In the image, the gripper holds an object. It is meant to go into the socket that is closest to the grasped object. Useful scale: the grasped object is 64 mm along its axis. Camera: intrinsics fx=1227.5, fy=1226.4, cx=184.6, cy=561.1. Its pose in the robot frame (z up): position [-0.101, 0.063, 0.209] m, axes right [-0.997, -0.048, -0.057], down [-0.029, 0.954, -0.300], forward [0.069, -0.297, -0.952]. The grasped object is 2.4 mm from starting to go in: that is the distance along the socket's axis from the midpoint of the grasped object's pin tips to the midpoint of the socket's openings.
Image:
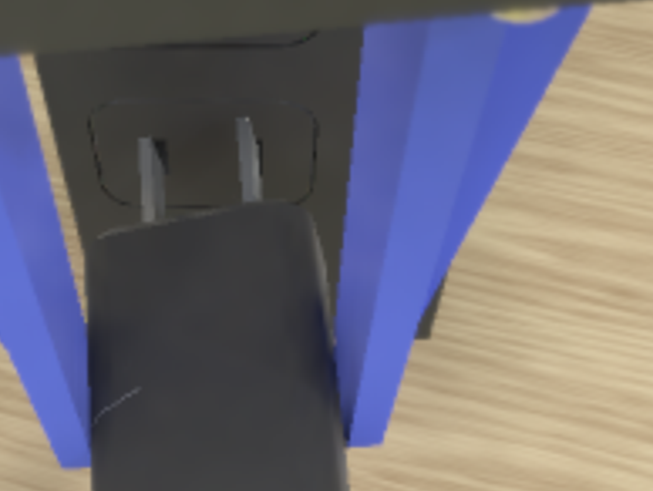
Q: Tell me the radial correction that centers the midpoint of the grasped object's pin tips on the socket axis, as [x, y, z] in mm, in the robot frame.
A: [-0.4, 0.0, -6.9]

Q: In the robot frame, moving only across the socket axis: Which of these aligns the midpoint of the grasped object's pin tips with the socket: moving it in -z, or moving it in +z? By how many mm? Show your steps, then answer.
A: Move right ≈ 0.9 mm, along [-1.00, 0.00, -0.08]
Move away from the camera ≈ 6.9 mm, along [0.08, 0.00, -1.00]
z: 0.9 × -0.08 + 6.9 × -1.0 = -7.0 mm
=> -z, 7.0 mm

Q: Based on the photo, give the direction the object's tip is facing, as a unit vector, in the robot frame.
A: [0.11, -0.99, -0.03]

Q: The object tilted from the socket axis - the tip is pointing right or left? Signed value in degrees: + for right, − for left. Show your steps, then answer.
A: Tip at (198, 140)
30 mm back along its center line: (213, 347)
If it were straight, that would be at (187, 350)
The difference has a component of 25.7 px right
At about 8.26 px/mm, that's 25.7 / 8.26 = 3.1 mm
Its tail end leans asin(3.1 / 30) = 6° that way, so its tip points left
=> -6

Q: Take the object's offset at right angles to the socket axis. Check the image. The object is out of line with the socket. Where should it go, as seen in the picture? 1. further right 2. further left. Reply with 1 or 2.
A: 1

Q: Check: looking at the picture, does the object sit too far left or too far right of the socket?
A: Too far left

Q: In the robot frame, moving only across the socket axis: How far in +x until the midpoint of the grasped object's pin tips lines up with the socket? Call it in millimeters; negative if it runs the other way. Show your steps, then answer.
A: Move right ≈ 0.9 mm, along [-1.00, 0.00, -0.08]
Move away from the camera ≈ 6.9 mm, along [0.08, 0.00, -1.00]
x: 0.9 × -1.0 + 6.9 × 0.08 = -0.3 mm
=> -0.3

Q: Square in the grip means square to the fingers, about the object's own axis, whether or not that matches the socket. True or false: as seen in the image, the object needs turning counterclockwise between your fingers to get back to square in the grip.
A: False

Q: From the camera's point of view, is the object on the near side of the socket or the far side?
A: The near side.

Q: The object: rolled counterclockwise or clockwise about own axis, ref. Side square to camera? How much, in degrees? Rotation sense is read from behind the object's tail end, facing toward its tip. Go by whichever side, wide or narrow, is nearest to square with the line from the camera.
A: counterclockwise, 11°

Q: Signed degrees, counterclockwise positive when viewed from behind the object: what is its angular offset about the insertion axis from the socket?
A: +11

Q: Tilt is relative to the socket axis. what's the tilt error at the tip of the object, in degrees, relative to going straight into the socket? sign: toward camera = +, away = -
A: -2°

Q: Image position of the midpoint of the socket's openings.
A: (204, 157)

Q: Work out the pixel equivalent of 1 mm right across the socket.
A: 7.4

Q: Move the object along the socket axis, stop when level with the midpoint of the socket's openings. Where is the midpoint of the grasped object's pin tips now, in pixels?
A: (199, 124)
